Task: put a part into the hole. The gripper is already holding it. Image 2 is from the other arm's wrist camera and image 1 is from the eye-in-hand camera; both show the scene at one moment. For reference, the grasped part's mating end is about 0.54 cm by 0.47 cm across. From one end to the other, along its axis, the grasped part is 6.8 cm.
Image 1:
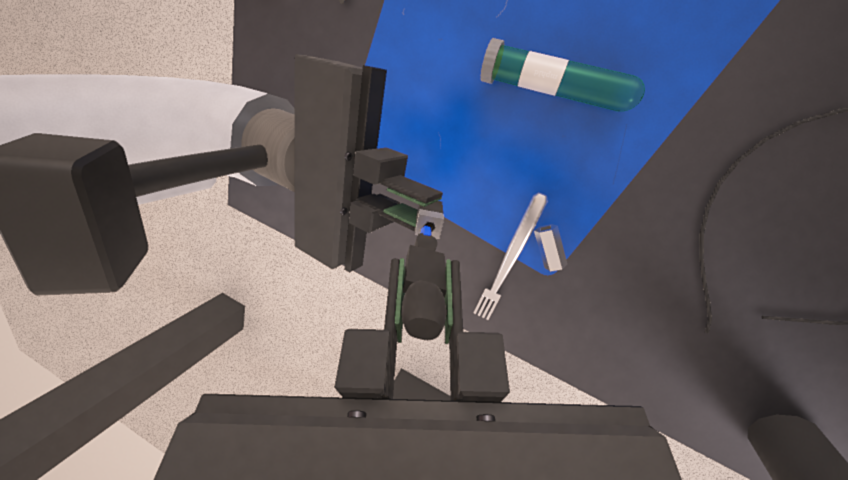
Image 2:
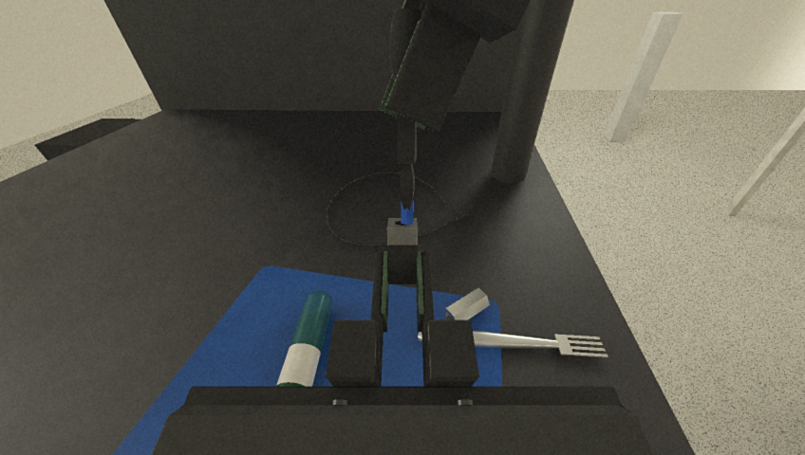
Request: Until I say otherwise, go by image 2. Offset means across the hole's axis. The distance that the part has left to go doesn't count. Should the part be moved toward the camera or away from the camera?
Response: away from the camera
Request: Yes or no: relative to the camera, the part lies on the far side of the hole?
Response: No
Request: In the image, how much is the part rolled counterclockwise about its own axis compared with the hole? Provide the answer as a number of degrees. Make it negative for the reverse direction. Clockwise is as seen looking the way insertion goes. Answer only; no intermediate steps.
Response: -5
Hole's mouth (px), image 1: (429,227)
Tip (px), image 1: (426,230)
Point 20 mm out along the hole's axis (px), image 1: (429,247)
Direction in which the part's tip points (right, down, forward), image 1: [0.02, -0.48, 0.88]
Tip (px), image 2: (407,222)
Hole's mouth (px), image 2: (402,222)
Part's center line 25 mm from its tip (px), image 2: (407,156)
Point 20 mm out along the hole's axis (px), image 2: (402,171)
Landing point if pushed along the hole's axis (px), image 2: (407,223)
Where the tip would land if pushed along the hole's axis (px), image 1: (426,229)
